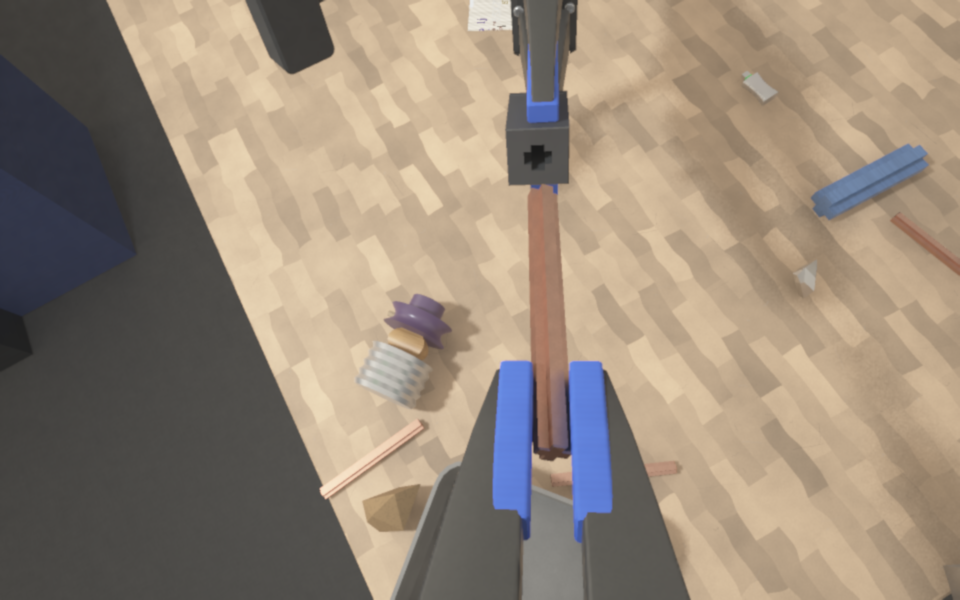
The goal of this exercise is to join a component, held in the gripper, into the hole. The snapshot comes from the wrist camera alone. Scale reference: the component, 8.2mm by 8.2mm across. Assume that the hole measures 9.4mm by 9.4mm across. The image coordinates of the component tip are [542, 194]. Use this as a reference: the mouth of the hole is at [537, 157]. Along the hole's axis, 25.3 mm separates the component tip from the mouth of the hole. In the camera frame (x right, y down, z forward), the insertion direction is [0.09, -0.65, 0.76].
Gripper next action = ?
Tilt the component's back end 2 degrees left and 12 degrees toward the camera, pivoting on its tip. Turn it 22 degrees counterclockwise, as seen from its back end. Move the component 1.6 mm left and 1.0 mm away from the camera. Then push it straight in.

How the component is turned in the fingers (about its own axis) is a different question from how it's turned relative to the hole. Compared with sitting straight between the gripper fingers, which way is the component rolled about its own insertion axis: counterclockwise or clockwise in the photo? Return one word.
clockwise

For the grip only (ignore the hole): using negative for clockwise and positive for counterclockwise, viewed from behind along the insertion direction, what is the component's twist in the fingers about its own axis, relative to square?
-22°
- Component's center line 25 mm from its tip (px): [544, 256]
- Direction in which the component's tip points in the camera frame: [0.04, -0.79, 0.61]
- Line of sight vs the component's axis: 42 degrees
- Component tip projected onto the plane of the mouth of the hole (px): [542, 155]
